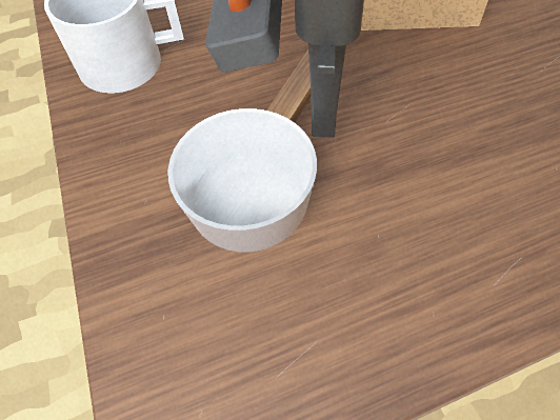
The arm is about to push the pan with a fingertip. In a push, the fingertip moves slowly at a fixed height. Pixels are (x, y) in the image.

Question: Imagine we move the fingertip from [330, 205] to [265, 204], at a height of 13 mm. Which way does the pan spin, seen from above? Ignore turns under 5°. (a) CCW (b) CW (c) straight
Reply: b
